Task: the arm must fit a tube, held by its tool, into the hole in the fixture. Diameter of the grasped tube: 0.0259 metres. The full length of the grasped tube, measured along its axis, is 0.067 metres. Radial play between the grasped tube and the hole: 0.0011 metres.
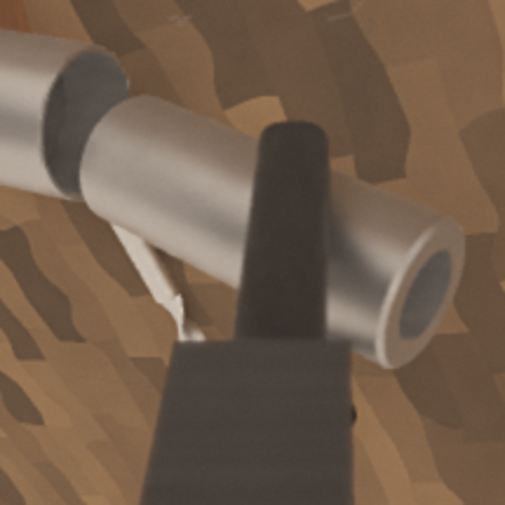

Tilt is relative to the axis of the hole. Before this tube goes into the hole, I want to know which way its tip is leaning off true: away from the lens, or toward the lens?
Away from the lens

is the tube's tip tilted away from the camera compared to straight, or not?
yes

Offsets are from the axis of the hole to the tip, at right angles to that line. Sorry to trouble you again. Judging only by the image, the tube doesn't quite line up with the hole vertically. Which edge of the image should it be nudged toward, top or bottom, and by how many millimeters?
Top, 5 mm

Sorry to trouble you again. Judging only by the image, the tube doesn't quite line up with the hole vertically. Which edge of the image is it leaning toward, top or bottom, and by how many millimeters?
Bottom, 5 mm

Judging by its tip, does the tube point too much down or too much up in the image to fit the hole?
up

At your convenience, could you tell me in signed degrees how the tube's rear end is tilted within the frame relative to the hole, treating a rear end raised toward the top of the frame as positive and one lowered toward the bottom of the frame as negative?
-9.9°

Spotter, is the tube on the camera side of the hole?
No

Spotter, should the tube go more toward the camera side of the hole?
Yes

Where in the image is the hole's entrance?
x=90, y=124

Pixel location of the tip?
x=134, y=159

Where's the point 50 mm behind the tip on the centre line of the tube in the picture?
x=340, y=255

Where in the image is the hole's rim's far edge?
x=128, y=133

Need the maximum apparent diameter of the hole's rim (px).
145 px

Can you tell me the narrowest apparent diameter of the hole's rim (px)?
85 px

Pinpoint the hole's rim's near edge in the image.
x=45, y=114

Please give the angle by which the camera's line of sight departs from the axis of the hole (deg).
56.4°

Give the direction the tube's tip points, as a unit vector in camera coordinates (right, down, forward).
[-0.81, -0.36, 0.46]

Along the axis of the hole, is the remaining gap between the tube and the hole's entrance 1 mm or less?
no

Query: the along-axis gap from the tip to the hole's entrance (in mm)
9 mm

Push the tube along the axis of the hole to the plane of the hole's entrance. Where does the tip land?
x=94, y=151

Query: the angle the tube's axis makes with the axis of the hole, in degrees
16.9°
